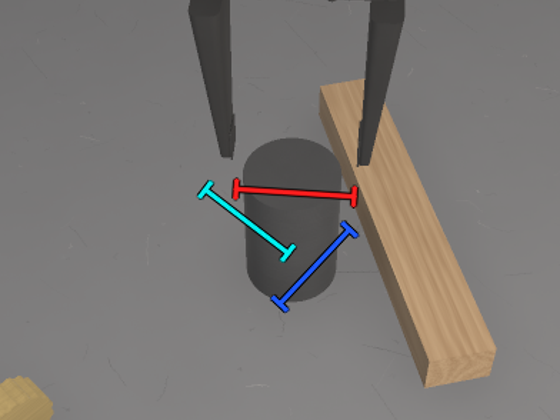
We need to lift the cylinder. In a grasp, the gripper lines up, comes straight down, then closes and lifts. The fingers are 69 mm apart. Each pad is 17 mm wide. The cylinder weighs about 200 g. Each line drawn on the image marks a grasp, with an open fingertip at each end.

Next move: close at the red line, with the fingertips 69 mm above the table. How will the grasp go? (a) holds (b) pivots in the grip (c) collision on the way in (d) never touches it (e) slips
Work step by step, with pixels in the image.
Open fingertips: (236, 189) and (354, 196)
Way in: clear.
The fingers overlap it by 18 mm from their tips.
Width at the pads: 56 mm
Once gripped, the pads press on it head-on.
Weight: about 200 g
Center of mass: (291, 221), 1 mm horizontally from the middle of where it's gripped
The pads can hold that.
Answer: a
